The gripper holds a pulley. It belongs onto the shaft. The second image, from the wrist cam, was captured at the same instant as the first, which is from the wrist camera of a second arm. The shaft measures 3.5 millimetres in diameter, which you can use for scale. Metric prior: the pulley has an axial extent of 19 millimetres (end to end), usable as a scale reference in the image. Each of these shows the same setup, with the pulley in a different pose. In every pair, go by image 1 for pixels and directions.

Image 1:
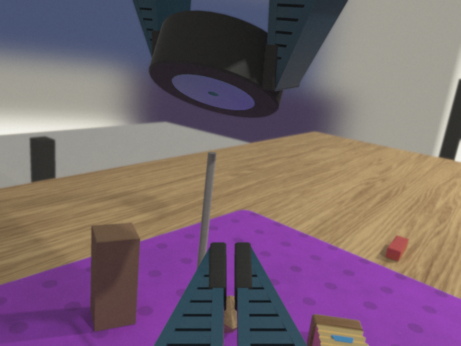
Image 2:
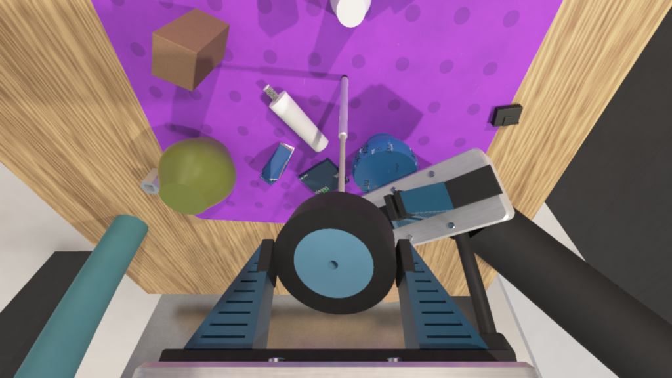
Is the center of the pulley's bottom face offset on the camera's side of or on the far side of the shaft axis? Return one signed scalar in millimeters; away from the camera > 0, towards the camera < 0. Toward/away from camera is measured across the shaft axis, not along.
-1.9
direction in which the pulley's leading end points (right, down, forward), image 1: [-0.26, 0.96, -0.13]
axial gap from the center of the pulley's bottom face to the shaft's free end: 24.1 mm

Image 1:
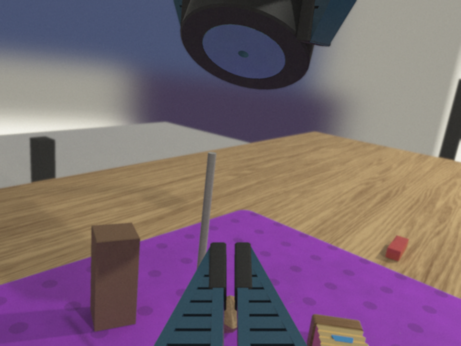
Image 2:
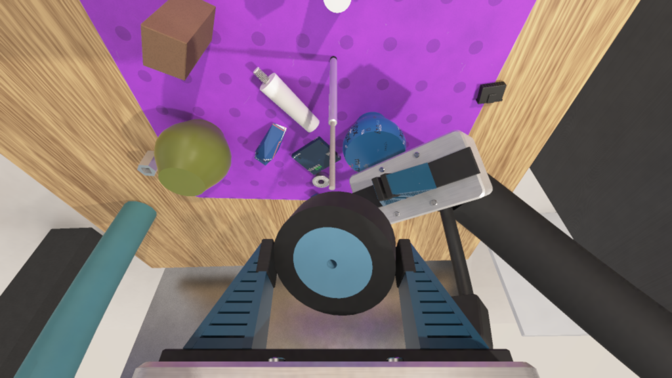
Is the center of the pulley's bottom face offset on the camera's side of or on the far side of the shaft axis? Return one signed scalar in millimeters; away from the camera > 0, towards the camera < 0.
2.9
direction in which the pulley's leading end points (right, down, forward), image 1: [-0.27, 0.92, -0.28]
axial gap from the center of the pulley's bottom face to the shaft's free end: 40.3 mm

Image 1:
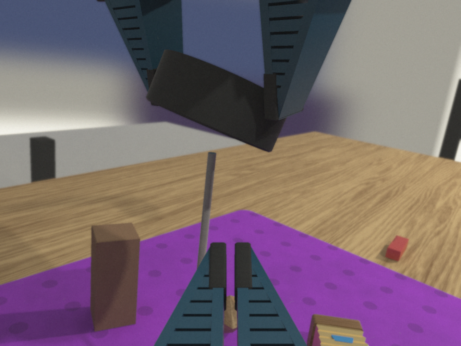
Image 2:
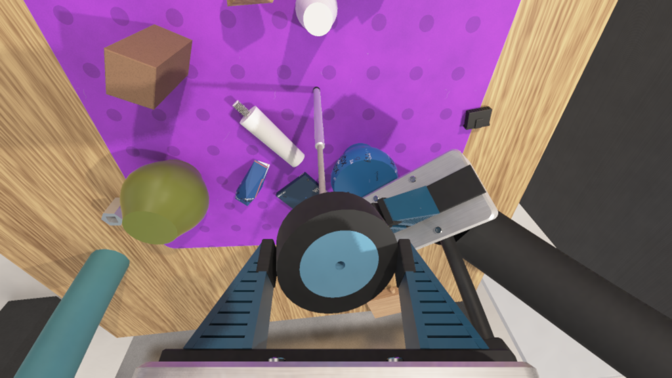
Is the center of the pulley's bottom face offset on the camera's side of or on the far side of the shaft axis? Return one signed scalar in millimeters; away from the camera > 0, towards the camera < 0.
-7.2
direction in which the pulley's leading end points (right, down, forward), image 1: [-0.39, 0.91, 0.11]
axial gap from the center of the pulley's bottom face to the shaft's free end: 12.1 mm

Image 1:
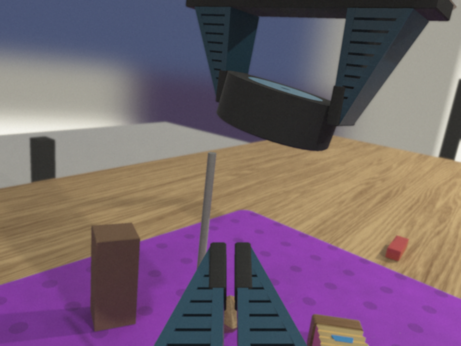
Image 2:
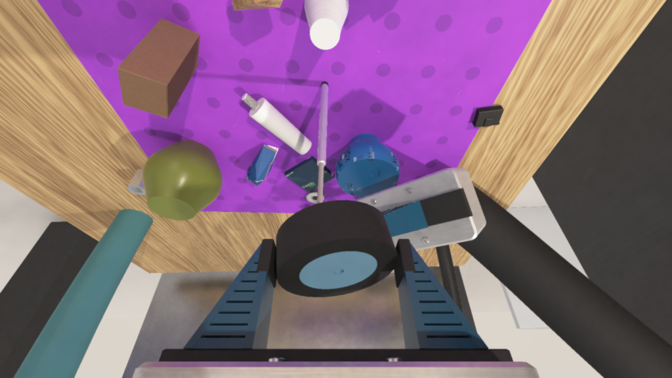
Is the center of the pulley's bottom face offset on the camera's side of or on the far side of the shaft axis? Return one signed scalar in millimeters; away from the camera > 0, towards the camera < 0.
18.1
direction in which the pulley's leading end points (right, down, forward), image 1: [-0.28, 0.91, 0.31]
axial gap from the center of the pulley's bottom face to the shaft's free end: 9.6 mm
